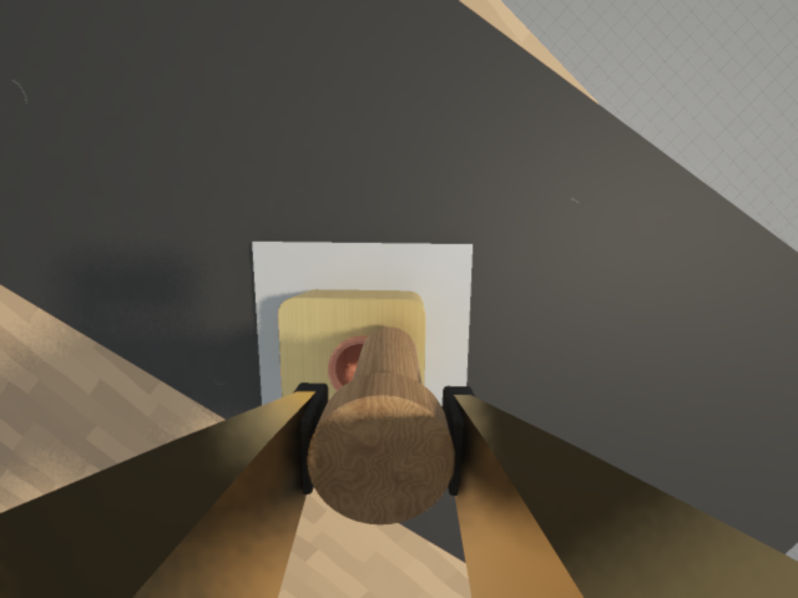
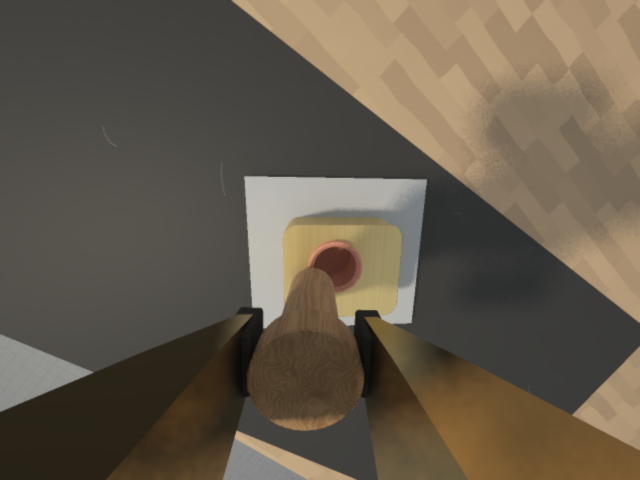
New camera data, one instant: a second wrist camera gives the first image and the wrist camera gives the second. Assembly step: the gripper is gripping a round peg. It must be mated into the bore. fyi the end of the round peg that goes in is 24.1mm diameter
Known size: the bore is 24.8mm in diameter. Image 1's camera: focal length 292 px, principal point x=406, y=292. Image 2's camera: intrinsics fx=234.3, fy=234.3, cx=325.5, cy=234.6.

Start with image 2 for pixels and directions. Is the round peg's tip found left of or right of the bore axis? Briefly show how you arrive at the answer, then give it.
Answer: Tip at x=312, y=287, bore at x=335, y=268
Gap along the axis ≈ 1.8 mm
Pushed straight in, it lands at x=312, y=285
Its miss has a component of 26.2 px left
Scale that way ≈ 1.76 px/mm
Offset = 26.2 / 1.76 = 14.9 mm
Answer: left

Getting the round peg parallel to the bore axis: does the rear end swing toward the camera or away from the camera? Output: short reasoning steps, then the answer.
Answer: Tip at x=312, y=287
50 mm back along its center line: x=308, y=343
If it were straight, that would be at x=315, y=348
The difference has a component of 6.1 px toward the camera
At about 2.44 px/mm, that's 6.1 / 2.44 = 2.5 mm
Its rear end leans asin(2.5 / 50) = 3° that way, so its tip points away from the camera
Answer: away

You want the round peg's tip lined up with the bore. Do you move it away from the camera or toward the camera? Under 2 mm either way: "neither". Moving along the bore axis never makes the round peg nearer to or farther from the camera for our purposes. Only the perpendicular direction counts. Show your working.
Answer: Image 2: tip at x=312, y=287, bore at x=335, y=268
Image 1: tip at x=389, y=351, bore at x=360, y=370
Let g be the gap along the axis, d the offset away from image 2's camera, and s the offset to the right in image 2
s ≈ -14.9 mm
In image 2 it looks 5.8 mm out along the axis: 0.38 g + 0.92 d + 0.14 s = 5.8
In image 1 it looks -12.5 mm out along the axis: 0.42 g - 0.76 d + 0.49 s = -12.5
Solving: g = 1.8 mm, d = 7.8 mm
Answer: toward

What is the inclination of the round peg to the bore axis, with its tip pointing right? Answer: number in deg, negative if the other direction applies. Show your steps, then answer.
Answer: Tip at x=312, y=287
50 mm back along its center line: x=308, y=343
If it were straight, that would be at x=315, y=348
The difference has a component of 5.9 px left
At about 2.83 px/mm, that's 5.9 / 2.83 = 2.1 mm
Its rear end leans asin(2.1 / 50) = 2° that way, so its tip points right
Answer: 2
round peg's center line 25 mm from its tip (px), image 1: x=387, y=377
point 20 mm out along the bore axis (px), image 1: x=352, y=391
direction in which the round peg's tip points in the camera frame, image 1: [-0.03, -0.18, 0.98]
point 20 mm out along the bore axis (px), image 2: x=340, y=283
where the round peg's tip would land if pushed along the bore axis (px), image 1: x=389, y=349

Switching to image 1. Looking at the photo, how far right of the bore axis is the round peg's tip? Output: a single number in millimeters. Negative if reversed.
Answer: 9.4

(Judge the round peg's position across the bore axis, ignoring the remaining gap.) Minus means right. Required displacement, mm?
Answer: 9.4 mm
